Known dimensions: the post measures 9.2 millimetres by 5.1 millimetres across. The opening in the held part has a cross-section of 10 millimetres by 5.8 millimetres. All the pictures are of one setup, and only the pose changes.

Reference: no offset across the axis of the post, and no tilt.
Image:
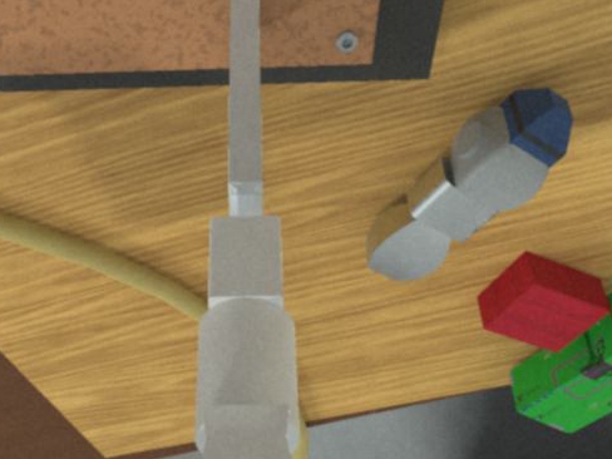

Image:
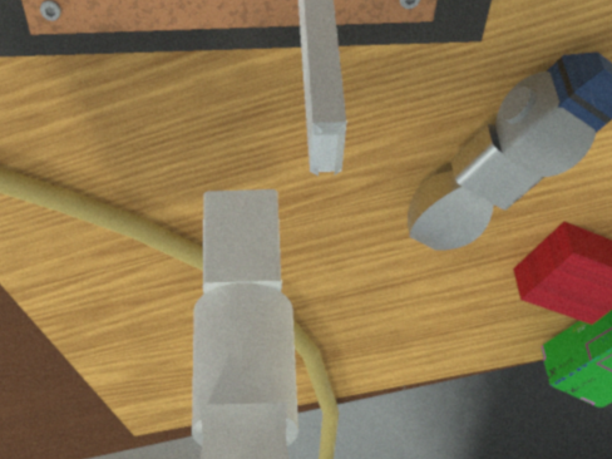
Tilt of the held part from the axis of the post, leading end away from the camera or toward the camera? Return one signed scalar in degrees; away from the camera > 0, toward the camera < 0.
-6.7

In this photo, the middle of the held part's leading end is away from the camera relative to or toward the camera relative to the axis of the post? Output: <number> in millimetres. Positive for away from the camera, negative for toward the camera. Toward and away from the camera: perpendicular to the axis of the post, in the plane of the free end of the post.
-3.8

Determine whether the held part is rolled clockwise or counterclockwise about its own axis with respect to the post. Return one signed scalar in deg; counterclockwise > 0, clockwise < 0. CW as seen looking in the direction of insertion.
0.0

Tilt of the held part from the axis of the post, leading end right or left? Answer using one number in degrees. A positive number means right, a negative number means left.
-0.1

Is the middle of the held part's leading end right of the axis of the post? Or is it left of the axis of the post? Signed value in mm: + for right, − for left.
-13.1

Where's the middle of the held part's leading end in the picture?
(241, 223)

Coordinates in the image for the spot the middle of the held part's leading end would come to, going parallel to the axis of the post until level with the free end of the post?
(241, 138)

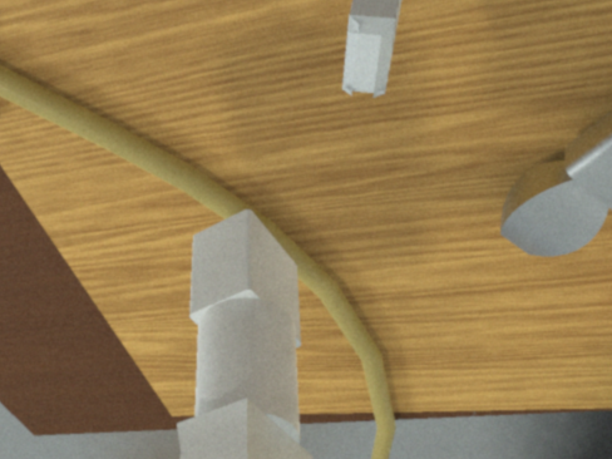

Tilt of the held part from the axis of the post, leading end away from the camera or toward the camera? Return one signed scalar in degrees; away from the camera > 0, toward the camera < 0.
1.7

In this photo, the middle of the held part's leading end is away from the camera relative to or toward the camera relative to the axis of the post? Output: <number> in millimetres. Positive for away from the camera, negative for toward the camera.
31.6

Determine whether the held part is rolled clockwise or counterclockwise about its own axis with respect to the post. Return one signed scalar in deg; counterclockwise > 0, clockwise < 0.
31.1

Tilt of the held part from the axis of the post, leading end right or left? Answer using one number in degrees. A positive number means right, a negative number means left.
-11.6

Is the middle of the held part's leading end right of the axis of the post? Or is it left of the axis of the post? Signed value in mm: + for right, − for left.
-9.1

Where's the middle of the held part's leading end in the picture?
(246, 250)

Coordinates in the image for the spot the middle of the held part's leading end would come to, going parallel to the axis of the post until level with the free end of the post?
(249, 239)

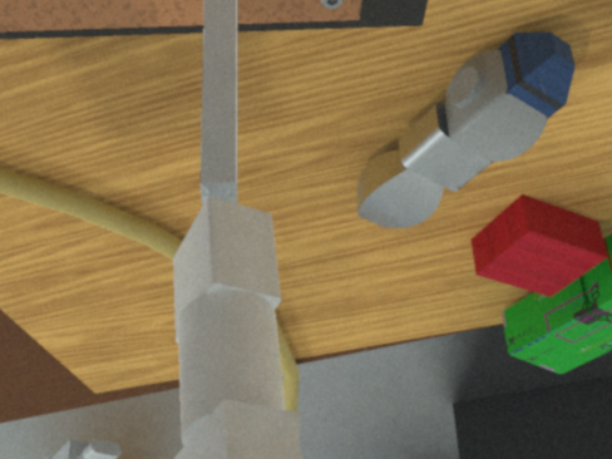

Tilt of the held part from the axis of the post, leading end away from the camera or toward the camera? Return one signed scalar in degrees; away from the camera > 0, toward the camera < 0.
3.9

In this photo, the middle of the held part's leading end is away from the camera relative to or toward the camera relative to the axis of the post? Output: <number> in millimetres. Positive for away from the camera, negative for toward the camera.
0.0

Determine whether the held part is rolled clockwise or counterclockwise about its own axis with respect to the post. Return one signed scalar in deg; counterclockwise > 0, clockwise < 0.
-26.5

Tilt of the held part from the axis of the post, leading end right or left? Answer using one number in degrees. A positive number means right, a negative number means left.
-3.3

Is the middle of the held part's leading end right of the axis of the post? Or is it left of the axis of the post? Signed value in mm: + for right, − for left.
0.2

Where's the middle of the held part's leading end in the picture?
(221, 236)

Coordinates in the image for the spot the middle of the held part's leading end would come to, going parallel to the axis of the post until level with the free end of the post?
(221, 211)

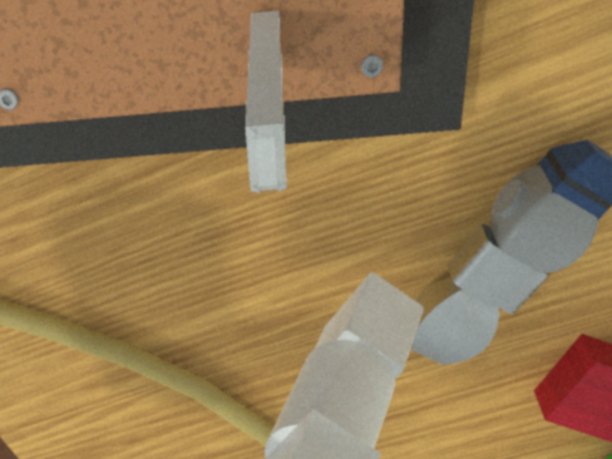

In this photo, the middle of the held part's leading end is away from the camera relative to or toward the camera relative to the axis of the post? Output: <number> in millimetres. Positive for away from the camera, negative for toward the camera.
26.1

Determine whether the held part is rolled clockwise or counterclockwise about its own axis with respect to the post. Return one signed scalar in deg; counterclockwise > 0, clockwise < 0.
-33.1

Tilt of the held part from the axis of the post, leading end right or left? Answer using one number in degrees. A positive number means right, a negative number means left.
18.7

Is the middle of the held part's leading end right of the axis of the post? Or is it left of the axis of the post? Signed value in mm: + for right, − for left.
13.0

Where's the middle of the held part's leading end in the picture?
(372, 318)

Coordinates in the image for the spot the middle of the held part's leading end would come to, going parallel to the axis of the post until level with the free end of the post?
(371, 308)

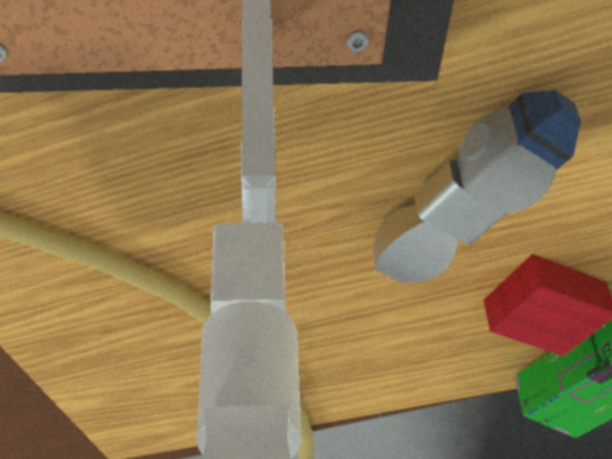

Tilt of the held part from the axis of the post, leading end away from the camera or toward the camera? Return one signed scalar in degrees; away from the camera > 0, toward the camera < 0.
1.0

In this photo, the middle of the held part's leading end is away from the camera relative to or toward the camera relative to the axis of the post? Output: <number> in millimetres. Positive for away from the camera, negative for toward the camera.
1.4

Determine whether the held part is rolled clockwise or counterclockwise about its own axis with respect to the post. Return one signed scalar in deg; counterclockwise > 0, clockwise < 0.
0.9

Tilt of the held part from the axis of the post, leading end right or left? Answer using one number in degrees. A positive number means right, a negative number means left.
0.3

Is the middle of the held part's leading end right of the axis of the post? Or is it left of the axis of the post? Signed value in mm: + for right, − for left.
-1.4

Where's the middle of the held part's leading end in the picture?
(249, 257)

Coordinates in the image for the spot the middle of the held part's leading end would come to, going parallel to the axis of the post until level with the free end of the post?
(249, 213)
